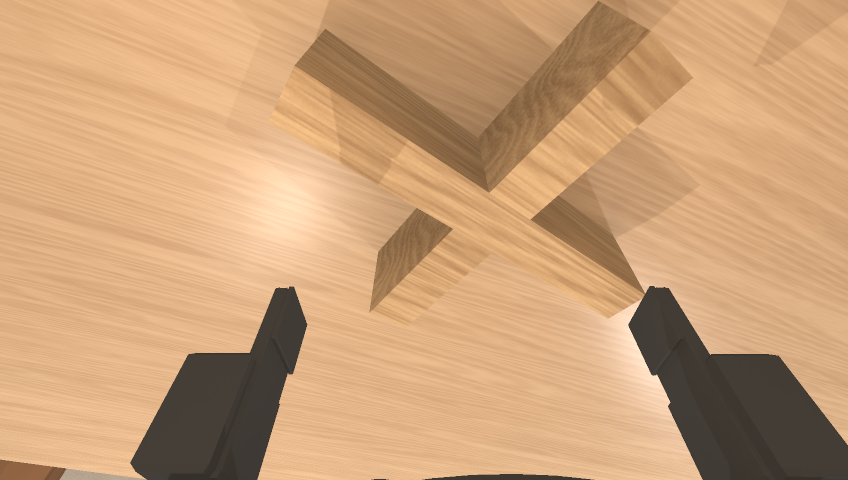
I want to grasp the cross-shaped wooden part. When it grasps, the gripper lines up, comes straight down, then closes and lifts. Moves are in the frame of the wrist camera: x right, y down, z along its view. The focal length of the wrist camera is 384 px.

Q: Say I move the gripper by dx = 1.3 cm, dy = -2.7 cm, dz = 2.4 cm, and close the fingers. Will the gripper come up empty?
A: No.

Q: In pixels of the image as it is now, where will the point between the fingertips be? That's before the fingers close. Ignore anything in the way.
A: (499, 212)

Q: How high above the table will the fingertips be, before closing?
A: 2.6 cm

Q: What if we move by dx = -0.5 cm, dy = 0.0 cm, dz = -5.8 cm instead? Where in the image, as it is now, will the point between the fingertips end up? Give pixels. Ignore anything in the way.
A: (485, 389)

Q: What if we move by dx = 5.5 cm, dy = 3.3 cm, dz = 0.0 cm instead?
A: (673, 429)

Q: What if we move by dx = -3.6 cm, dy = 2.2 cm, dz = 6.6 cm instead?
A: (370, 330)

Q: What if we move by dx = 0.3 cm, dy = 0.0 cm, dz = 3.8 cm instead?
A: (464, 288)

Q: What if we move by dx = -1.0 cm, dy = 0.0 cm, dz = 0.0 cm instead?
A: (431, 305)

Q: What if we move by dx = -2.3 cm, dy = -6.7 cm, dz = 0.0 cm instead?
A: (381, 55)
